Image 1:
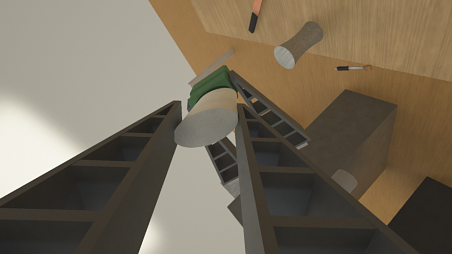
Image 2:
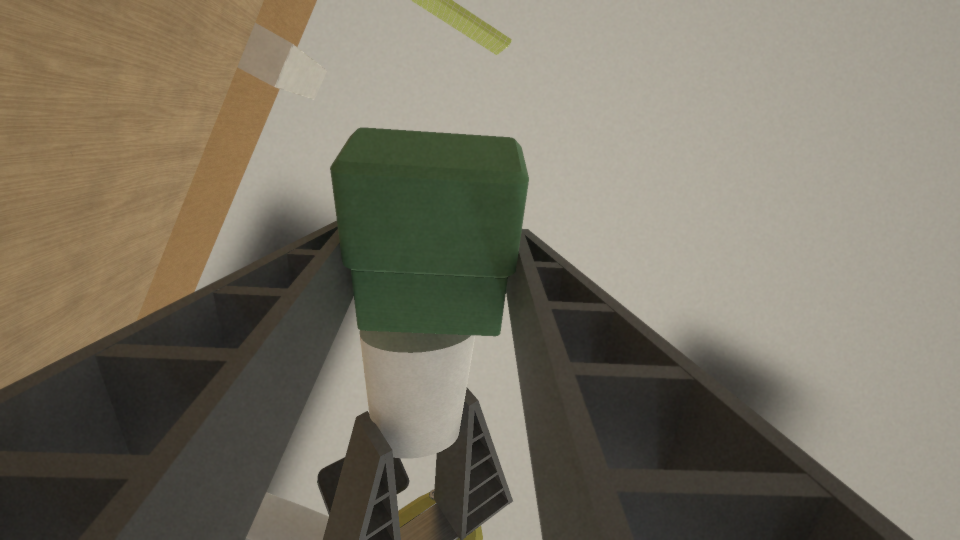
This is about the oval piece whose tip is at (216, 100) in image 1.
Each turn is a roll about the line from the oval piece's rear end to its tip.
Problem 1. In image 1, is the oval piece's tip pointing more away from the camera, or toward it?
away
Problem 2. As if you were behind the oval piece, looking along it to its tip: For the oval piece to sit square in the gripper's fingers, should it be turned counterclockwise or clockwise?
clockwise
